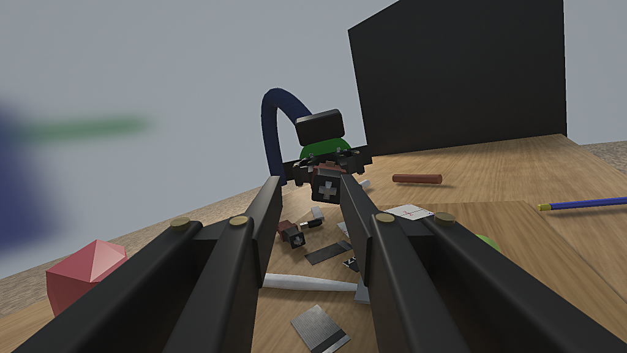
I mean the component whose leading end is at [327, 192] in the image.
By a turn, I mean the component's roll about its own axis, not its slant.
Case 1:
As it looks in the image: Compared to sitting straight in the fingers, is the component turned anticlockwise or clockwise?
clockwise
